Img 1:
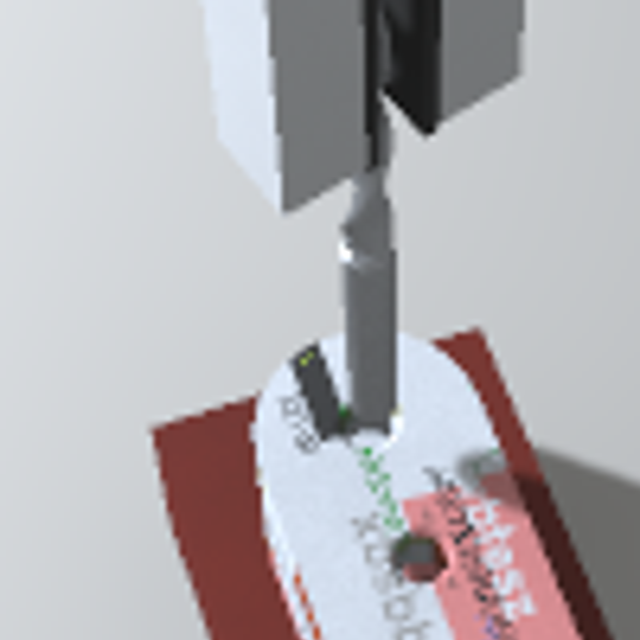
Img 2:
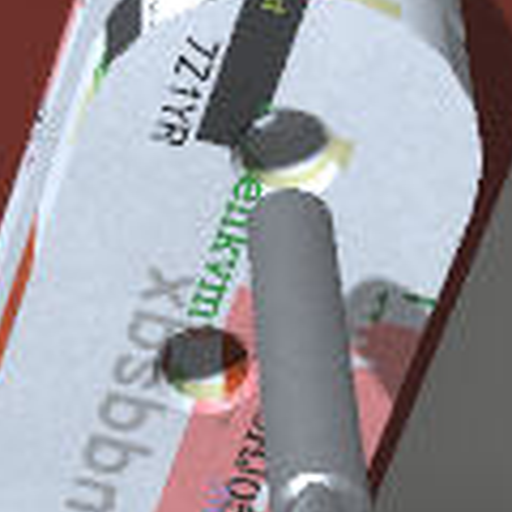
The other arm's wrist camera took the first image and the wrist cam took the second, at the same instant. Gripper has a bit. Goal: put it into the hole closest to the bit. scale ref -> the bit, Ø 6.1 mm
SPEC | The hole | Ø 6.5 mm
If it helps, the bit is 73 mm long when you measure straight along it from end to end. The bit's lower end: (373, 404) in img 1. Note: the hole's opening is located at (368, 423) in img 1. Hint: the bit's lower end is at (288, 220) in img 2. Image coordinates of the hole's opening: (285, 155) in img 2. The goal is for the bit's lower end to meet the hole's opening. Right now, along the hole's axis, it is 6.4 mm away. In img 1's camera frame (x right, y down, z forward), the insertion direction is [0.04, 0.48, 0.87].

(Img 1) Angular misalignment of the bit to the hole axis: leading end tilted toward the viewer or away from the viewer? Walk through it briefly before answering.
Leading end at (373, 404)
30 mm back along its center line: (368, 261)
If it were straight, that would be at (368, 274)
The difference has a component of 13.2 px away from the viewer
At about 7.53 px/mm, that's 13.2 / 7.53 = 1.8 mm
Its rear end leans asin(1.8 / 30) = 3° that way, so its leading end points toward the viewer
Answer: Toward
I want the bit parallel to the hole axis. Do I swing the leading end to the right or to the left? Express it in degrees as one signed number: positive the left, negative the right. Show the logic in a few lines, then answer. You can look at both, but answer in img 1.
Leading end at (373, 404)
30 mm back along its center line: (368, 261)
If it were straight, that would be at (368, 274)
The difference has a component of 0.6 px to the right
At about 8.9 px/mm, that's 0.6 / 8.9 = 0.1 mm
Its rear end leans asin(0.1 / 30) = 0° that way
Answer: 0
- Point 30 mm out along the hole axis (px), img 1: (363, 297)
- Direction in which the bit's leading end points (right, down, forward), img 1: [0.04, 0.53, 0.84]
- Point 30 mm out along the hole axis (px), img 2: (296, 427)
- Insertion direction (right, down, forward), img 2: [0.03, -0.41, 0.91]
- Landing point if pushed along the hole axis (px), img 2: (286, 168)
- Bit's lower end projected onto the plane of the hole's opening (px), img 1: (374, 429)
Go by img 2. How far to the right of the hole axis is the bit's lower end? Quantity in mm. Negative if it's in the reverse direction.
+0.1
